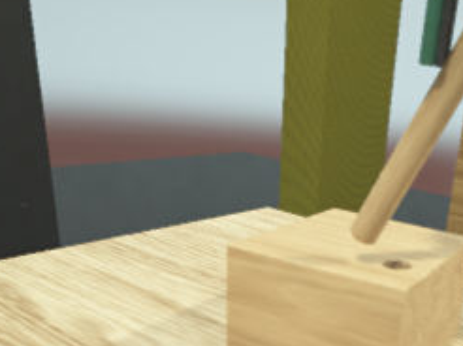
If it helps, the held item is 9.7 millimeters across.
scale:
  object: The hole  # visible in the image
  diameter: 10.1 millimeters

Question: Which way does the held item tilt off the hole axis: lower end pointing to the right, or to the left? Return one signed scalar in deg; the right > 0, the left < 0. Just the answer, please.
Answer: -23
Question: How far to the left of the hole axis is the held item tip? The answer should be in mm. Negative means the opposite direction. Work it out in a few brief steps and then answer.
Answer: Lower end at (361, 237), hole at (396, 264)
Gap along the axis ≈ 8.4 mm
Pushed straight in, it lands at (359, 261)
Its miss has a component of 37.3 px to the left
Scale that way ≈ 2.98 px/mm
Offset = 37.3 / 2.98 = 12.5 mm
Final answer: 12.5
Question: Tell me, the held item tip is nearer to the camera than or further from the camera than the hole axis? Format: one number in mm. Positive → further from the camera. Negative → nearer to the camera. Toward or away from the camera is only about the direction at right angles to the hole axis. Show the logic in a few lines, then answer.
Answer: Lower end at (361, 237), hole at (396, 264)
Gap along the axis ≈ 8.4 mm
Pushed straight in, it lands at (359, 261)
Its miss has a component of 1.7 px nearer to the camera
Scale that way ≈ 0.93 px/mm
Offset = 1.7 / 0.93 = 1.8 mm
Final answer: -1.8
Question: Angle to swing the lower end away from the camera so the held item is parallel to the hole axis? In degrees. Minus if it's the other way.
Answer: -8
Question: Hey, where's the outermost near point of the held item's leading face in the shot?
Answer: (360, 242)
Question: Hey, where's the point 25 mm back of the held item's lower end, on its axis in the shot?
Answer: (399, 172)
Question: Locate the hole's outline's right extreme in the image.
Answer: (411, 266)
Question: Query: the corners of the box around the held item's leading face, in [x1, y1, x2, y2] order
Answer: [351, 230, 371, 244]
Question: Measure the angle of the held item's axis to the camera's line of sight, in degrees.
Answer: 67
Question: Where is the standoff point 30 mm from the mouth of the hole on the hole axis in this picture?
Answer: (407, 174)
